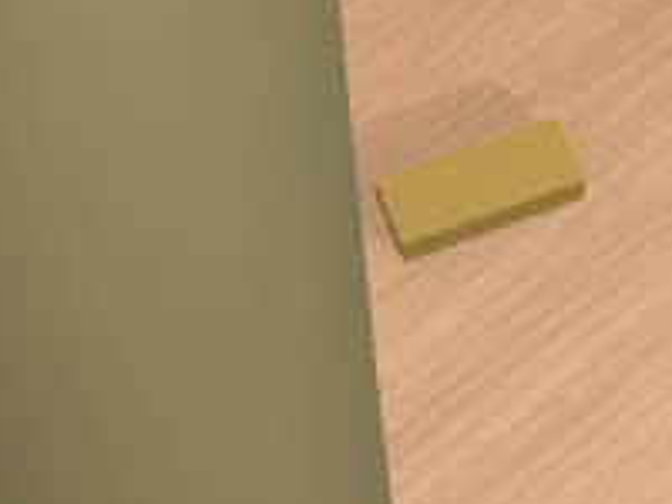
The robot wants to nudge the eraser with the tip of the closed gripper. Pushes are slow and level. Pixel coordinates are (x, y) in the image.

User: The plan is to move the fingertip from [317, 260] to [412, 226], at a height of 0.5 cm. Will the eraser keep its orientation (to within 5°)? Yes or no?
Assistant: Yes
